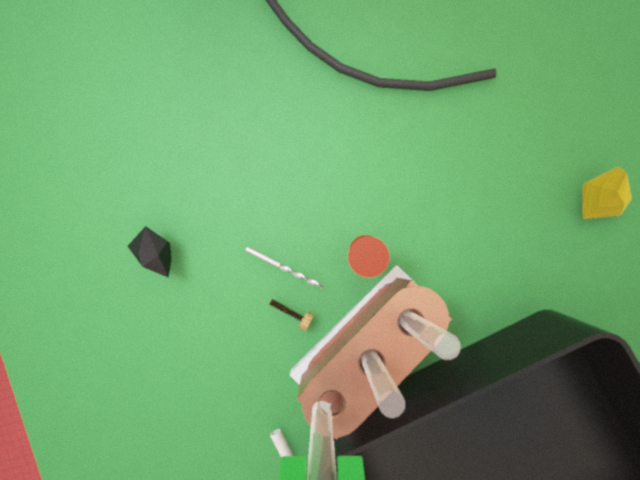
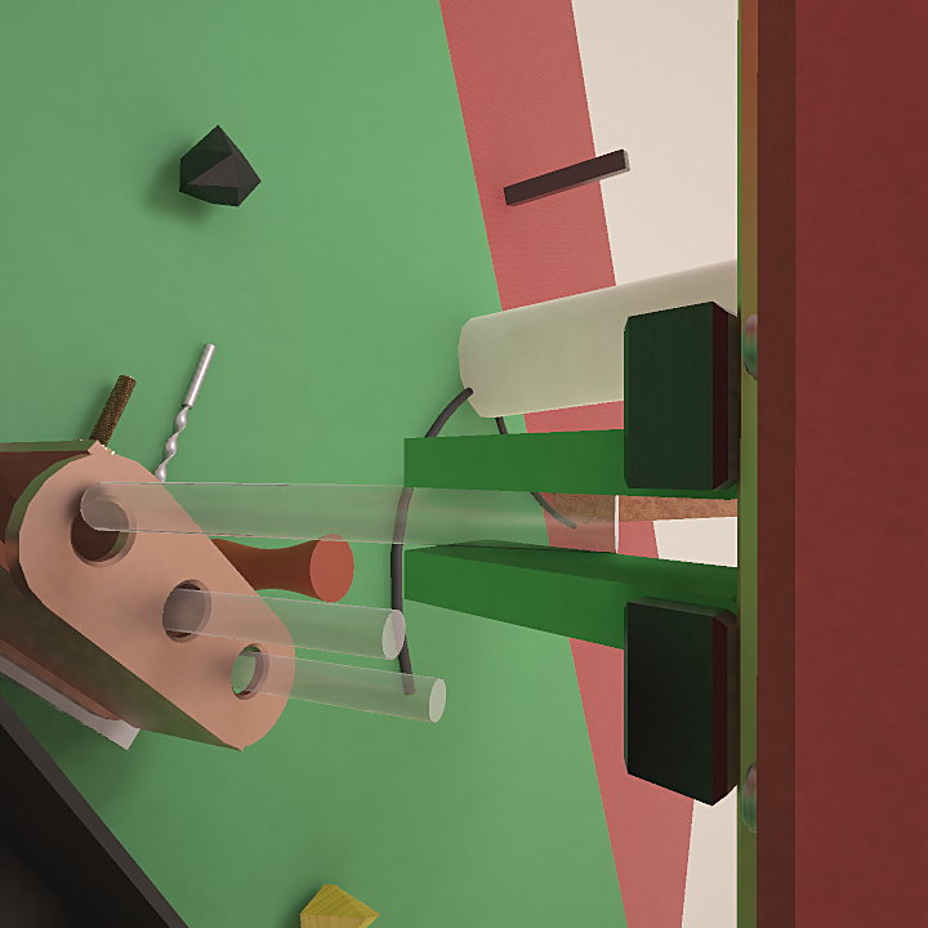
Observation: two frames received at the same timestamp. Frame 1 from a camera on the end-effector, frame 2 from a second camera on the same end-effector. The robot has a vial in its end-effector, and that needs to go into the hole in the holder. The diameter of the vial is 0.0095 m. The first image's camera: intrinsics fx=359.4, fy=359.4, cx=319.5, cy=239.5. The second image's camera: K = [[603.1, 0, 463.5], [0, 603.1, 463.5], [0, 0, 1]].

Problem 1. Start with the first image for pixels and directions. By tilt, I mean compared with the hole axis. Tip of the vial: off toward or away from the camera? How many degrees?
Away, 4°

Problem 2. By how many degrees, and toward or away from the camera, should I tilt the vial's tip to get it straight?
4 degrees, toward the camera.

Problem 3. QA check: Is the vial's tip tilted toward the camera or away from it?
The tip is tilted 4° away from the camera.

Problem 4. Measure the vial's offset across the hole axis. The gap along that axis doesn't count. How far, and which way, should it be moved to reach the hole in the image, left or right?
5.2 mm right

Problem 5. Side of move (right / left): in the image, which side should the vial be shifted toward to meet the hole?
Right

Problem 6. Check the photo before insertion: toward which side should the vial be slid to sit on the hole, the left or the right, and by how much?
The right, 5.2 mm

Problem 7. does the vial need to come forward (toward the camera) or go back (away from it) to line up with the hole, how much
forward, 2.1 mm
